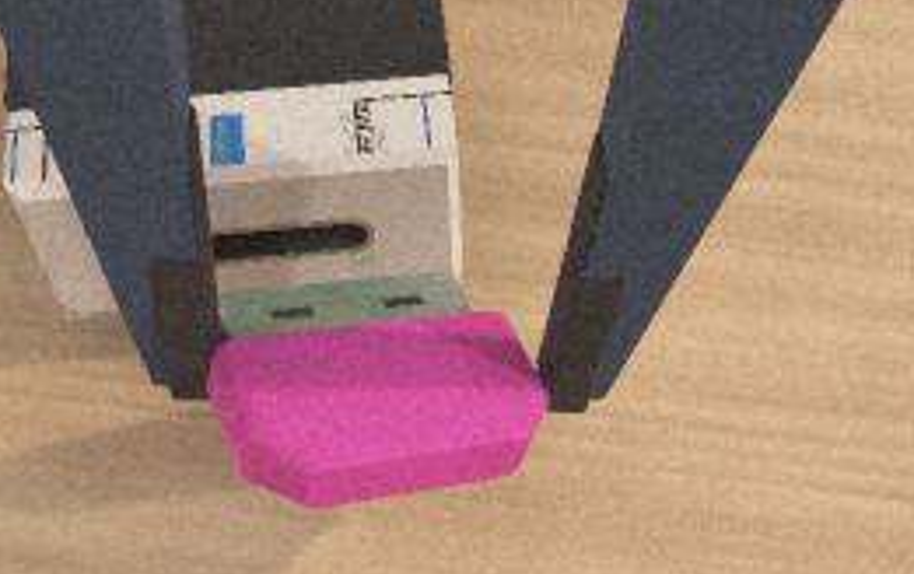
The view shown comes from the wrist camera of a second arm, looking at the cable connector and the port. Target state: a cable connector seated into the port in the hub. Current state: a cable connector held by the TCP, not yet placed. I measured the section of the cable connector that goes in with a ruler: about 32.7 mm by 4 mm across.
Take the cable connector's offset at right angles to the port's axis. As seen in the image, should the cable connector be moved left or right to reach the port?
Left
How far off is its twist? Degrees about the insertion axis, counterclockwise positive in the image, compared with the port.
-17
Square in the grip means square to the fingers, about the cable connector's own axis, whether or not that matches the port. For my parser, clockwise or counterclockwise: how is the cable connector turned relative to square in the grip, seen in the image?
clockwise
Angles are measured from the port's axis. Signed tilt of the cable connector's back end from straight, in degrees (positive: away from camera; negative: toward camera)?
-5°
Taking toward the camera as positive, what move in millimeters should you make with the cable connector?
-8.2 mm
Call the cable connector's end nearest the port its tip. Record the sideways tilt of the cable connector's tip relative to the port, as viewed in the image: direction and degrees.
Left, 16°
